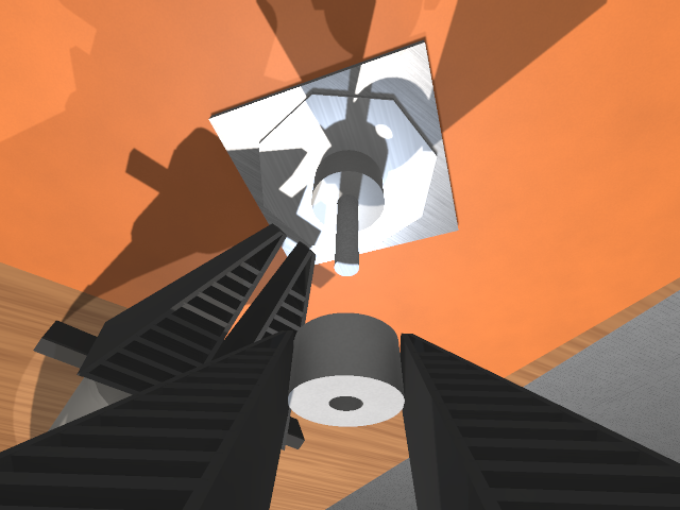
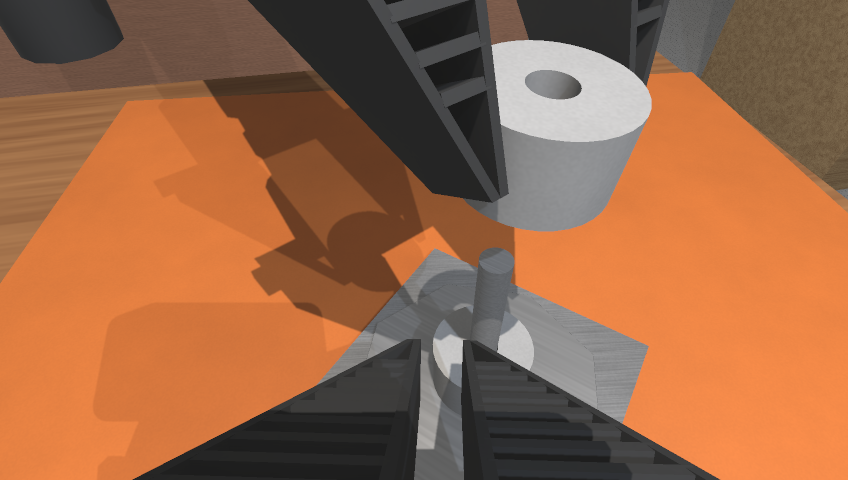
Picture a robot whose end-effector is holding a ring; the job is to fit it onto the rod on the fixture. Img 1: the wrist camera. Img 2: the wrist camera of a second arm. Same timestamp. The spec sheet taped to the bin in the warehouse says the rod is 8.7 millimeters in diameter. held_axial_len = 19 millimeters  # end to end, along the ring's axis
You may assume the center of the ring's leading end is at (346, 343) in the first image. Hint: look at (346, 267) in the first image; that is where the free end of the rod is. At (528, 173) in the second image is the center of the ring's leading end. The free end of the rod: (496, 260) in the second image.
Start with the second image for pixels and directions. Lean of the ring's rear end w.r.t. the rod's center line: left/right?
Right
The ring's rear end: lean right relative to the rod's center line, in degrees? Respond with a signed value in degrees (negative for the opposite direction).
3.2
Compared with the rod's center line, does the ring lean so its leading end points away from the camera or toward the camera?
Away
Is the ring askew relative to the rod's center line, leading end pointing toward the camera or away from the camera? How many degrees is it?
Away, 1.9°
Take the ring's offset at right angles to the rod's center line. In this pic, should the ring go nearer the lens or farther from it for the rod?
Farther
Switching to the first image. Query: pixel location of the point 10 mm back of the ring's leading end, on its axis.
(346, 373)
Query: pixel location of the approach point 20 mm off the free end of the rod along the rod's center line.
(345, 311)
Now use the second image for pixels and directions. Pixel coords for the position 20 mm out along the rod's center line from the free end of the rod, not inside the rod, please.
(506, 197)
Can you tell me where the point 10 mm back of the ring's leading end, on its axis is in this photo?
(540, 129)
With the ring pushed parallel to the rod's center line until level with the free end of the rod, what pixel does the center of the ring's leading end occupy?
(510, 270)
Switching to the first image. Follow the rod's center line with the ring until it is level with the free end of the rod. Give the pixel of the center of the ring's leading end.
(347, 276)
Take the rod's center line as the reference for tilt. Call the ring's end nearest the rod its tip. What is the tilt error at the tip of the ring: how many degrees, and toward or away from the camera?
3.7° toward the camera
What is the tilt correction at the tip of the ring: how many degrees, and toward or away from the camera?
3.7° away from the camera
